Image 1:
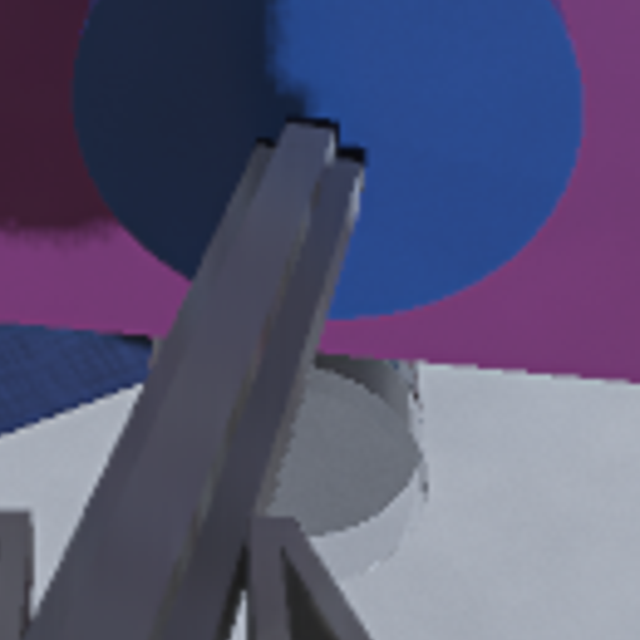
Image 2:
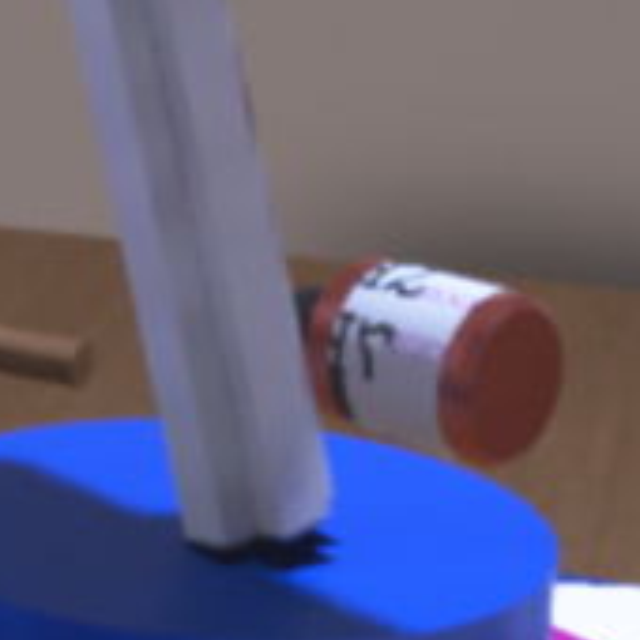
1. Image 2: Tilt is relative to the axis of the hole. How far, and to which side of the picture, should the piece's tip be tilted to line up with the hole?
15° to the left
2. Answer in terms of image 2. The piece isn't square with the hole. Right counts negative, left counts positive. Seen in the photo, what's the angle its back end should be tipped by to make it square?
-15°
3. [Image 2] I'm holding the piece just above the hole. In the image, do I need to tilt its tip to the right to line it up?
No
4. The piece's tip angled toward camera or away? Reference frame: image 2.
toward
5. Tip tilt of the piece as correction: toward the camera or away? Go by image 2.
As correction, the tip should be tilted 2° away from the camera.
